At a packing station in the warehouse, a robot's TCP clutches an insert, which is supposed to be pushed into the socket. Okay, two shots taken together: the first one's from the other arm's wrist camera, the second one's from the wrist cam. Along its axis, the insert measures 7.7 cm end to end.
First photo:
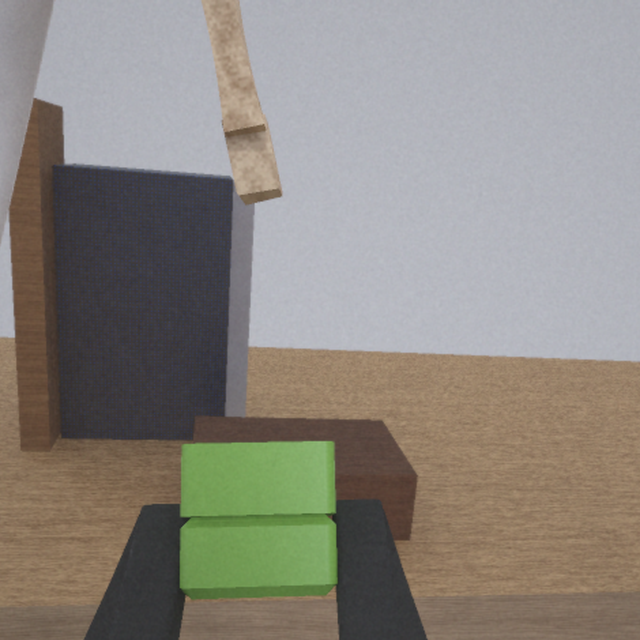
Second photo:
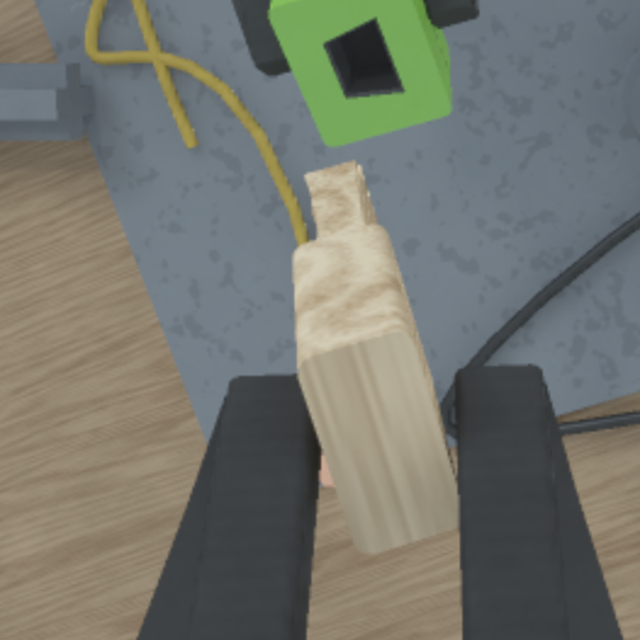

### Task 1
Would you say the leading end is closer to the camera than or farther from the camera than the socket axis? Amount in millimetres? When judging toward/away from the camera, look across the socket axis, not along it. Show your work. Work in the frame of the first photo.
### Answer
The first photo: leading end at (261, 196), socket at (262, 452)
The second photo: leading end at (345, 209), socket at (362, 63)
Let g be the gap along the axis, d the offset away from the first photo's camera, and s the offset to the right in the first photo
s ≈ 0.1 mm
In the first photo it looks 47.9 mm out along the axis: 0.99 g - 0.1 d = 47.9
In the second photo it looks 21.4 mm out along the axis: 0.47 g + 0.79 d + 0.39 s = 21.4
Solving: g = 48.2 mm, d = -1.6 mm
Answer: closer, 1.6 mm
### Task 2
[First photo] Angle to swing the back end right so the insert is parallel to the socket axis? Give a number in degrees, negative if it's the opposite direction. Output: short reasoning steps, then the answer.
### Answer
Leading end at (261, 196)
30 mm back along its center line: (227, 33)
If it were straight, that would be at (260, 53)
The difference has a component of 32.4 px left
At about 5.31 px/mm, that's 32.4 / 5.31 = 6.1 mm
Its back end leans asin(6.1 / 30) = 12° that way, so its leading end points right
Answer: 12
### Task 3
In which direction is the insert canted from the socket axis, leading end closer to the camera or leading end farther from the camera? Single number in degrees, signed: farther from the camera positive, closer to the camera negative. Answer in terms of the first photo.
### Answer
15
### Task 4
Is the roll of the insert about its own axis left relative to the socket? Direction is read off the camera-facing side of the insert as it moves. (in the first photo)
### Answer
yes
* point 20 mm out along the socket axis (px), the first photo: (261, 343)
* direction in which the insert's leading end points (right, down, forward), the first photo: [0.20, 0.97, 0.10]
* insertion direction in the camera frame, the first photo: [0.03, 0.98, -0.18]
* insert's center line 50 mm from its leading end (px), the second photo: (366, 335)
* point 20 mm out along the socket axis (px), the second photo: (358, 121)
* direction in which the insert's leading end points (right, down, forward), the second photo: [-0.18, -0.28, 0.94]
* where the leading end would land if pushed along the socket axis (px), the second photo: (358, 55)
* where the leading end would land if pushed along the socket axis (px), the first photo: (263, 451)
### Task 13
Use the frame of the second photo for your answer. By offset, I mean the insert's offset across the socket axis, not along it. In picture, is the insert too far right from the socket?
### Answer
No
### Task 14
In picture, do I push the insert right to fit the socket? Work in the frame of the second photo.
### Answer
Yes
